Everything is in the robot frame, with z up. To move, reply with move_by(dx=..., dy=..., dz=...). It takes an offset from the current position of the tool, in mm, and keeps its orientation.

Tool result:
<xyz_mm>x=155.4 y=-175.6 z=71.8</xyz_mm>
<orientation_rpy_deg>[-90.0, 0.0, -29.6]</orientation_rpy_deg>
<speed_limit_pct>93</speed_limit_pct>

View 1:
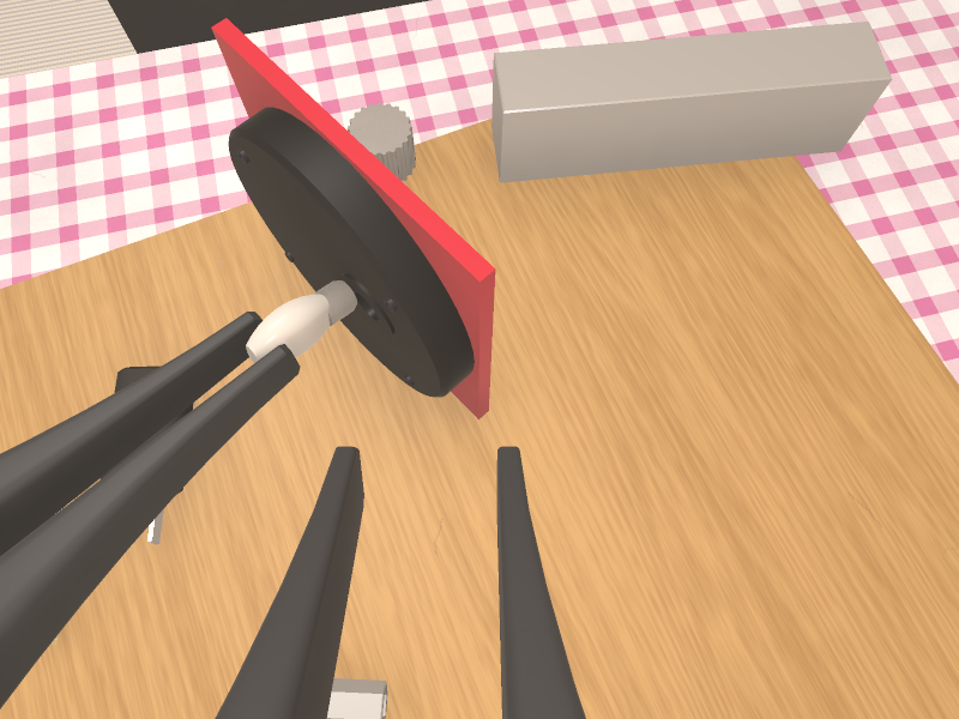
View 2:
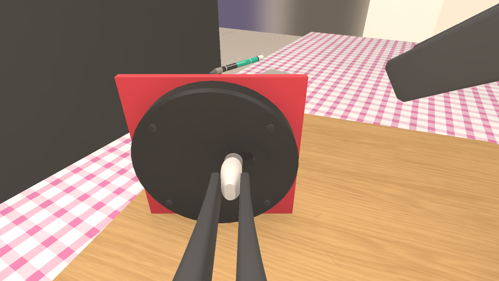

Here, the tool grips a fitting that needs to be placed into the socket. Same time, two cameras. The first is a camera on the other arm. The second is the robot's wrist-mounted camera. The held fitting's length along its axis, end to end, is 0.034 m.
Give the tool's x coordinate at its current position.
155.4 mm

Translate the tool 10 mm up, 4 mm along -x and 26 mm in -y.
move_by(dx=-4.0, dy=-26.0, dz=10.0)
